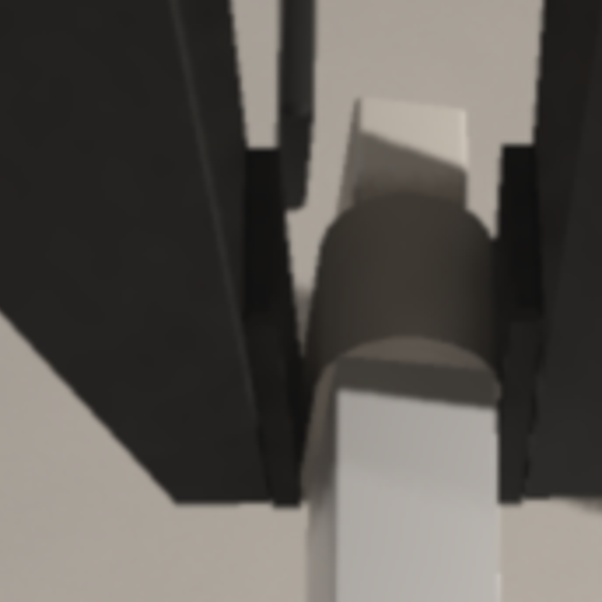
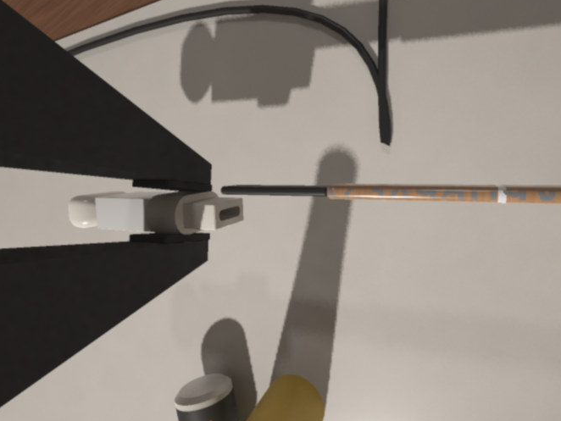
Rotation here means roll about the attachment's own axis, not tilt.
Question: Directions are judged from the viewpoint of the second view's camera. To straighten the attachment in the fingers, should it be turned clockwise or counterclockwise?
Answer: Clockwise

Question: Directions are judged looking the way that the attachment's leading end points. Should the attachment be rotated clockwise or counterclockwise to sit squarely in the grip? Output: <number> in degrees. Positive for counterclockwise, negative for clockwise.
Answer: 9.5

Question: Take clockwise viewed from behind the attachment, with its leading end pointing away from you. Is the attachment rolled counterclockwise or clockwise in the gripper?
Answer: Clockwise

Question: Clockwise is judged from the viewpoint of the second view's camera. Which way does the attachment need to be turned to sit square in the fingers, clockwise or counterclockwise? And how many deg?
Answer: 9.5° clockwise
